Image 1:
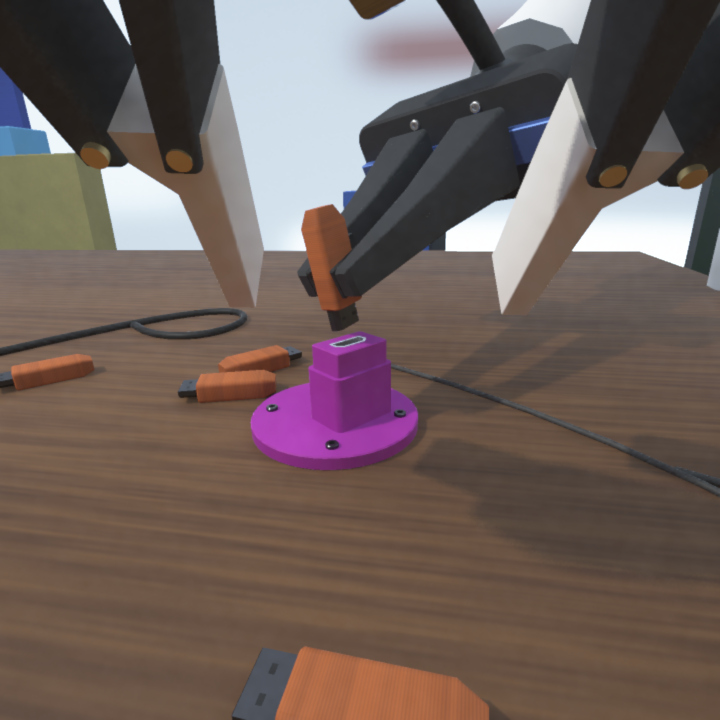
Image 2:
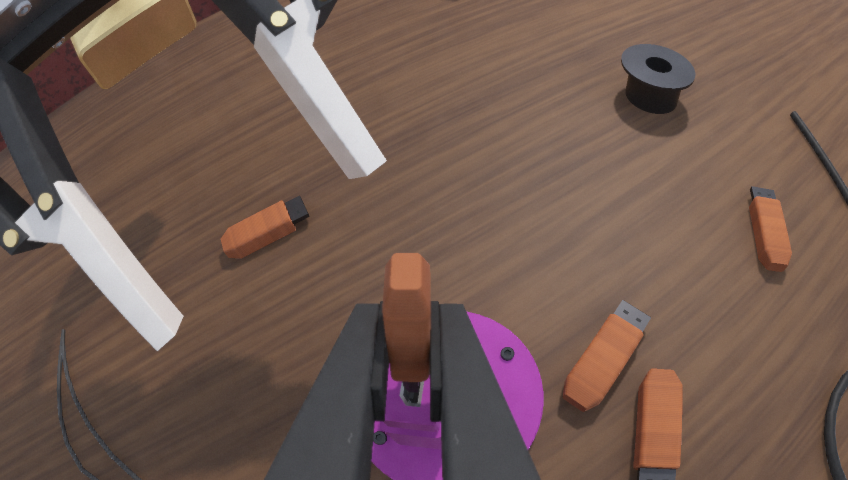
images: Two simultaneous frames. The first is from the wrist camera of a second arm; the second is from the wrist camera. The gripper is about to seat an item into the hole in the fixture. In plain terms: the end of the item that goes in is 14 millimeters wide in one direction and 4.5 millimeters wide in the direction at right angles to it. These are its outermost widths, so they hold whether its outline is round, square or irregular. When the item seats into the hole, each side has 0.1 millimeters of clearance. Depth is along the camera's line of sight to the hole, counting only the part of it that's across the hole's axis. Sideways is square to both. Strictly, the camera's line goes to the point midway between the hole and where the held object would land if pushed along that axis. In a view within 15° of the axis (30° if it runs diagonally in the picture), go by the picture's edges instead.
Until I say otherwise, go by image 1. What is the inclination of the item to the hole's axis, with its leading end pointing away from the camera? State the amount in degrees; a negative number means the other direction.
+1

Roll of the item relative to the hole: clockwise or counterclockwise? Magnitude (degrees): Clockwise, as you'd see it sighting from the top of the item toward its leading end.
counterclockwise, 9 degrees

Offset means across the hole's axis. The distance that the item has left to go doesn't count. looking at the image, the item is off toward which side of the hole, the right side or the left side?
the left side

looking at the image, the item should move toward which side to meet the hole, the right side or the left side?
the right side

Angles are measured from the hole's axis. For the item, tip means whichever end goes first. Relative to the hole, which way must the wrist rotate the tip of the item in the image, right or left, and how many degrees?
Left, 11 degrees

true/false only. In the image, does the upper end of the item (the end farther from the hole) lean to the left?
true
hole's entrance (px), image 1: [349, 341]
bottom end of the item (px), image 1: [347, 325]
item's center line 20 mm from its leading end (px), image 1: [335, 277]
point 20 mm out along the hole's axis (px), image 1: [348, 294]
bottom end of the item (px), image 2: [411, 371]
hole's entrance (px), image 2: [413, 380]
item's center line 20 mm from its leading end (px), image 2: [409, 336]
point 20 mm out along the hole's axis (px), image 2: [401, 358]
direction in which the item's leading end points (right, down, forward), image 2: [0.00, 0.68, 0.73]
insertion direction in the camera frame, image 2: [0.14, 0.57, 0.81]
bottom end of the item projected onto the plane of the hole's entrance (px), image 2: [414, 378]
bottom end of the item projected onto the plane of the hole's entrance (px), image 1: [347, 342]
